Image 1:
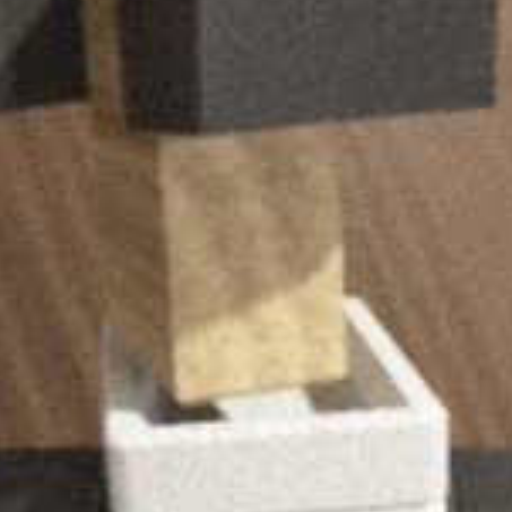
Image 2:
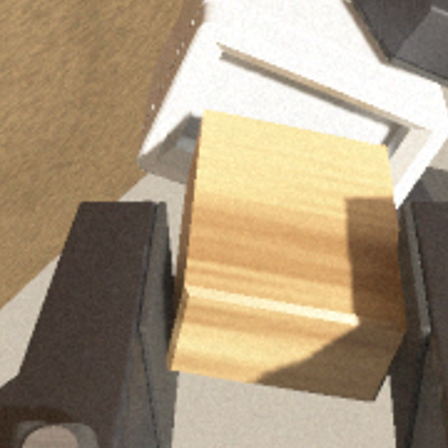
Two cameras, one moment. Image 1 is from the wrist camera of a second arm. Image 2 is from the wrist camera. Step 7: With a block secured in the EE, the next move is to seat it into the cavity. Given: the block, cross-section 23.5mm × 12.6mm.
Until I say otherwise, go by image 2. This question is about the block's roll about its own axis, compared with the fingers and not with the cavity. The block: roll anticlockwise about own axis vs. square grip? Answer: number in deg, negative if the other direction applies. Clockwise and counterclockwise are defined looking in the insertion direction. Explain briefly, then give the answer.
Across its leading end, its midline runs from [200, 146] to [366, 180]
Square in the fingers, that would run from [198, 163] to [370, 163]
So it's rolled about 14° clockwise
Final answer: -14

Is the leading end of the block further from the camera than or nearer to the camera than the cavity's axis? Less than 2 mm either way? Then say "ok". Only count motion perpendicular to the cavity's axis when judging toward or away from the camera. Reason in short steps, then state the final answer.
Image 2: leading end at [284, 163], cavity at [292, 145]
Image 1: leading end at [217, 355], cavity at [252, 356]
Let g be the gap along the axis, d the offset away from image 2's camera, and s the offset to the right in image 2
s ≈ -1.1 mm
In image 2 it looks 2.2 mm out along the axis: 0.57 g + 0.82 d + 0.01 s = 2.2
In image 1 it looks 0.2 mm out along the axis: 0.96 g - 0.16 d - 0.24 s = 0.2
Solving: g = 0.3 mm, d = 2.5 mm
Final answer: Further

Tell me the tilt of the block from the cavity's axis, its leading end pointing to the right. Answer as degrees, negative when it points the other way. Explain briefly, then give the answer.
Leading end at [284, 163]
30 mm back along its center line: [285, 331]
If it were straight, that would be at [289, 330]
The difference has a component of 4.0 px to the left
At about 9.48 px/mm, that's 4.0 / 9.48 = 0.4 mm
Its tail end leans asin(0.4 / 30) = 1° that way, so its leading end points to the right
Final answer: 1

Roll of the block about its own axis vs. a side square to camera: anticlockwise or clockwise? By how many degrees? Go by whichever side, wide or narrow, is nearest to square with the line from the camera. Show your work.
Across its leading end, its midline runs from [200, 146] to [366, 180]
Square to the camera, that would run from [198, 164] to [370, 163]
So it's rolled about 14° clockwise
Final answer: Clockwise, 14°

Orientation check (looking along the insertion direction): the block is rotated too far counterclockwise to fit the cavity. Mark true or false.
True
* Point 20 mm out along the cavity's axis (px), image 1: [240, 108]
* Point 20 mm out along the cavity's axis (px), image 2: [297, 248]
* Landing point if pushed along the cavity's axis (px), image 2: [284, 162]
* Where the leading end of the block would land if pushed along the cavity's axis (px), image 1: [217, 359]
